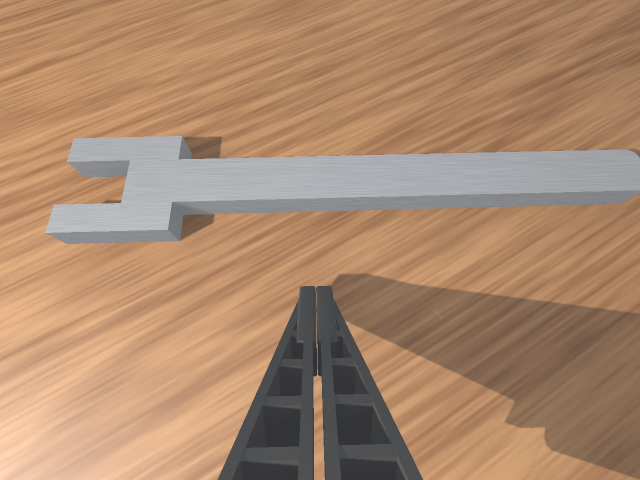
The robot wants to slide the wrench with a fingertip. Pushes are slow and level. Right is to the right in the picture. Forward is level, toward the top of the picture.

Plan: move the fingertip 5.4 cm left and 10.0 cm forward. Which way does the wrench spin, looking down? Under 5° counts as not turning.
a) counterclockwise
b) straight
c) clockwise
c

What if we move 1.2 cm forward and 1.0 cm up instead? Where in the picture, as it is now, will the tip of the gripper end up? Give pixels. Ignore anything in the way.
[316, 264]

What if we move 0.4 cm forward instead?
[316, 291]

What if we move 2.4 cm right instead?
[376, 300]

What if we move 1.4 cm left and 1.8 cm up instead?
[274, 290]
